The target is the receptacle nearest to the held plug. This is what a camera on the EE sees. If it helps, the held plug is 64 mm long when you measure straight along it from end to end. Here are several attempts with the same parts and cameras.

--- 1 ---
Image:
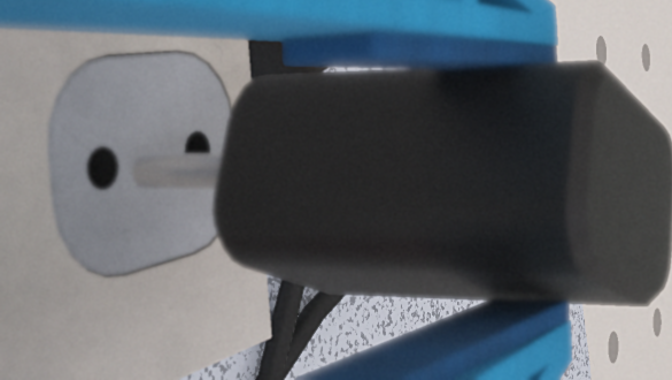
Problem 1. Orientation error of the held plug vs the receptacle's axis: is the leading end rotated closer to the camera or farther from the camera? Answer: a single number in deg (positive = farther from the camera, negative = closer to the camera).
0
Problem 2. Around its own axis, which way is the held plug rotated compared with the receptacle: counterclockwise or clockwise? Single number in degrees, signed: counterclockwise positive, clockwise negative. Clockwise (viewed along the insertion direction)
-23
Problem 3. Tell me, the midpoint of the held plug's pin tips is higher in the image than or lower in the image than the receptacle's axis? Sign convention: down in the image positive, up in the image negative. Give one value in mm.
4.4
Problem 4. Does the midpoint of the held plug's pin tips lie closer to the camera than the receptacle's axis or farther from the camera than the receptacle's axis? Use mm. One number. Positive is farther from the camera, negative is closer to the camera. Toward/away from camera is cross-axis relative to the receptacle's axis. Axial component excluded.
-1.1
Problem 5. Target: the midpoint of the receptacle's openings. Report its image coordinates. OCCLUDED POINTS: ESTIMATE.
(152, 158)

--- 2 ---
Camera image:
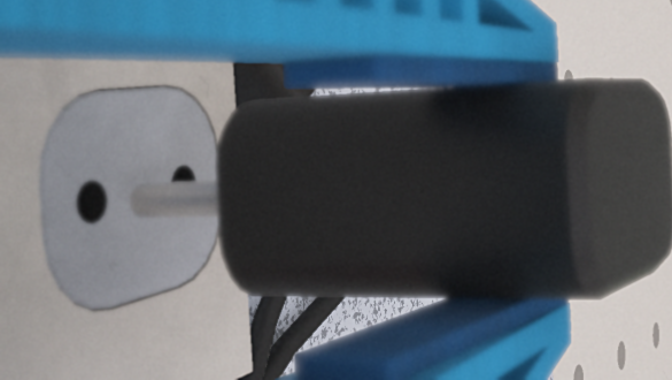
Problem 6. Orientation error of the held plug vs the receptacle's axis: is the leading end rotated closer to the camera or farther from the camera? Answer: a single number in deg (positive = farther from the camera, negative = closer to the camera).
2
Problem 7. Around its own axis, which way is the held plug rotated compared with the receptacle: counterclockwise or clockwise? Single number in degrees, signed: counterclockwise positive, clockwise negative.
-2
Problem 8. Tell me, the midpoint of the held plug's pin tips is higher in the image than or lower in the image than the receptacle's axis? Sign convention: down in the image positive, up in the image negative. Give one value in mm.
0.3
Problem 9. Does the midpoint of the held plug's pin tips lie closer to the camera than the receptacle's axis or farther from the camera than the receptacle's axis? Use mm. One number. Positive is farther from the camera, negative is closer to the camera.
-1.9
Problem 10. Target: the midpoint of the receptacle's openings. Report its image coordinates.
(140, 192)

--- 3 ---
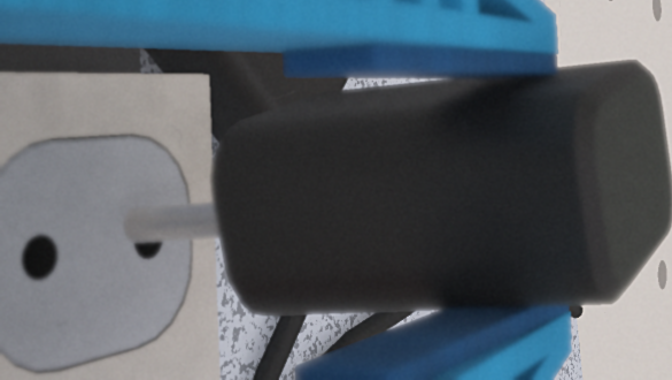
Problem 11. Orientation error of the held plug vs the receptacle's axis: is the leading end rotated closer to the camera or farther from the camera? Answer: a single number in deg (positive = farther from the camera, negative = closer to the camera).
-4
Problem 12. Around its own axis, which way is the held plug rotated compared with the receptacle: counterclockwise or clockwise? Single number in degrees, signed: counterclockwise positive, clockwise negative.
10
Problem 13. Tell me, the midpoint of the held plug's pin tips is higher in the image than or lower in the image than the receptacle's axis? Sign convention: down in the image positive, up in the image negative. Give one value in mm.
-5.6
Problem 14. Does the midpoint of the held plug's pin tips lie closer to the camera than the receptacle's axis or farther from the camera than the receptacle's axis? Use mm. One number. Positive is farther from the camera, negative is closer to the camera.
3.9
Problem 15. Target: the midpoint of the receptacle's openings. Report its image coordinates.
(97, 247)

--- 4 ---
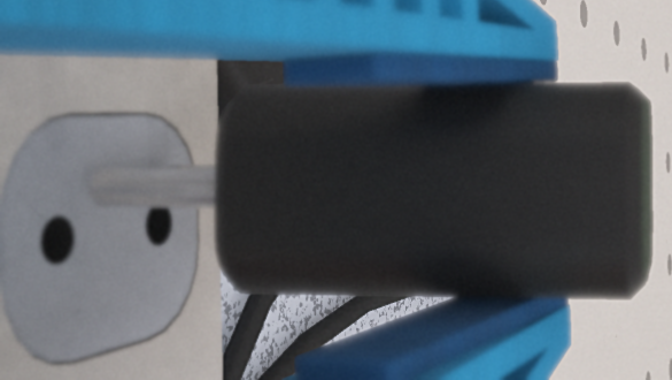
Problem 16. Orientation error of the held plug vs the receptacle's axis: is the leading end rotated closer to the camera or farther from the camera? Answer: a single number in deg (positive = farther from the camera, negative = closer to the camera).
-11
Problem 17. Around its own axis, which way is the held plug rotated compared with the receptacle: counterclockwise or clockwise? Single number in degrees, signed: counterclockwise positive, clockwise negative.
-1
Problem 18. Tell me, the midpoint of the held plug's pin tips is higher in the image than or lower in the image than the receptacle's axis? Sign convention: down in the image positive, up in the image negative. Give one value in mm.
-5.8
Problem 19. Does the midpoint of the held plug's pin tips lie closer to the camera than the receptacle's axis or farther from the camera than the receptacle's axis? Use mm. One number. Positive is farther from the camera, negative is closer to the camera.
0.1
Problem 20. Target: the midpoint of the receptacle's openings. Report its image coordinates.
(111, 231)

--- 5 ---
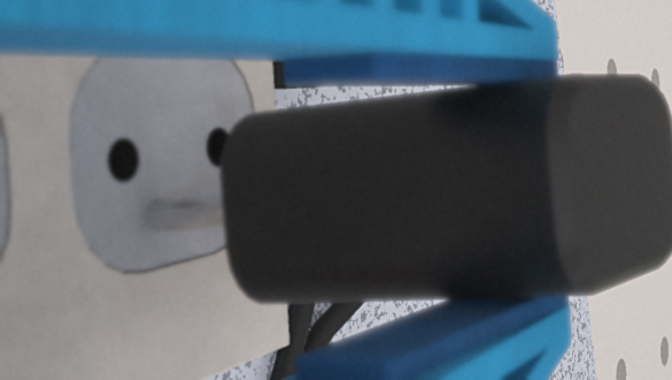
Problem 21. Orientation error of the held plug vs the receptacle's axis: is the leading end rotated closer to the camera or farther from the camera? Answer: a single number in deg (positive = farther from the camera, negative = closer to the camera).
5
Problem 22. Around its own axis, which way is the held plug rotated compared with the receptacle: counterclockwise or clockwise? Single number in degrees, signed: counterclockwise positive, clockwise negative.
-2
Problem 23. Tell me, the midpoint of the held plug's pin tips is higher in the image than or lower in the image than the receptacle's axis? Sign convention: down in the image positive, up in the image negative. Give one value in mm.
7.6
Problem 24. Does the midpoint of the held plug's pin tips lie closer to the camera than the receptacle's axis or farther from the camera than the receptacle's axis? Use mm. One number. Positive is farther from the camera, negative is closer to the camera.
5.6
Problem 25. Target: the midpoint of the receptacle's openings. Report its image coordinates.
(174, 153)

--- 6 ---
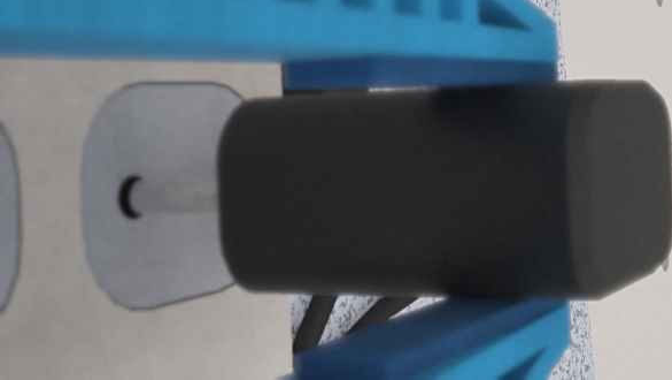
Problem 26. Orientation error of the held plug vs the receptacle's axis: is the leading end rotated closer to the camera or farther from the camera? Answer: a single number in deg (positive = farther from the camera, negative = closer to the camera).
0
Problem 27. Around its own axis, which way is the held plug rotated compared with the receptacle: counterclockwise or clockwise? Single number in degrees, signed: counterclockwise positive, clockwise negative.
0
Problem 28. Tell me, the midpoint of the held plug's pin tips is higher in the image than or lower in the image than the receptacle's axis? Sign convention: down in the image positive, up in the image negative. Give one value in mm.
0.0
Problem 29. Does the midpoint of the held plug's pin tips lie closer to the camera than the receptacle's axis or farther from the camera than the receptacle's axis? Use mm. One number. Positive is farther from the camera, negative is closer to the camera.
0.0
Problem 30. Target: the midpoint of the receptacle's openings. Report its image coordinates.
(183, 190)

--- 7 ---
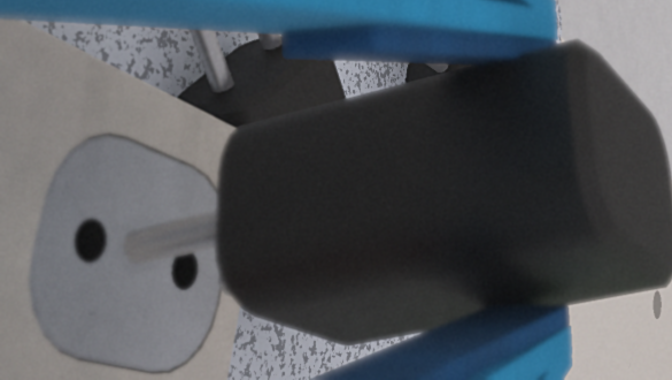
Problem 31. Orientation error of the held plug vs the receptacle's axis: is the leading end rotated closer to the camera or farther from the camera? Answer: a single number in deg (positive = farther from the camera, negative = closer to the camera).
-2
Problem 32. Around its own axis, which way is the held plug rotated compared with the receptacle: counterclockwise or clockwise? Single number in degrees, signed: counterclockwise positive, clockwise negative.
-2
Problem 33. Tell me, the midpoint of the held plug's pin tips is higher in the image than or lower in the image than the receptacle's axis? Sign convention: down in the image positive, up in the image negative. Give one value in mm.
1.2
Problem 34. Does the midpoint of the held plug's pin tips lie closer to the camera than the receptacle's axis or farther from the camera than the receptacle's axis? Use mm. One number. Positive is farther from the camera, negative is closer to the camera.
-1.7
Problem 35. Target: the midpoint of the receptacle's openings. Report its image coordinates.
(140, 255)
